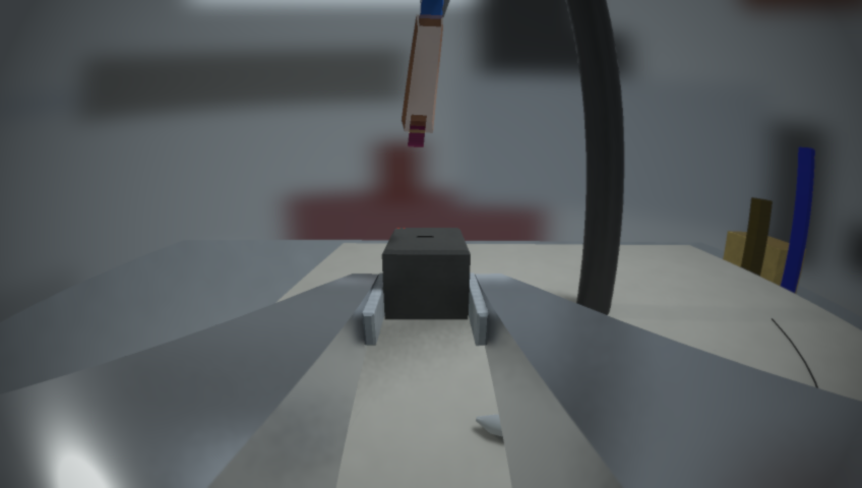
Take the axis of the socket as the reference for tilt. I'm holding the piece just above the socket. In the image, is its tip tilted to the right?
No
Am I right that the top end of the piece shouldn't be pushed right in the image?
Yes
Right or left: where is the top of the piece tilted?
right
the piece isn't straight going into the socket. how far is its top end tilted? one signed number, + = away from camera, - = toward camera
+17.9°
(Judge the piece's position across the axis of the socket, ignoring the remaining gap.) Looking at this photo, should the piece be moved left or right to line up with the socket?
It should be moved right.
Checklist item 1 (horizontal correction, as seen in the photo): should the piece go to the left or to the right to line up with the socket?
Right
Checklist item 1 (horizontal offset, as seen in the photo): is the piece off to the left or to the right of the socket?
Left
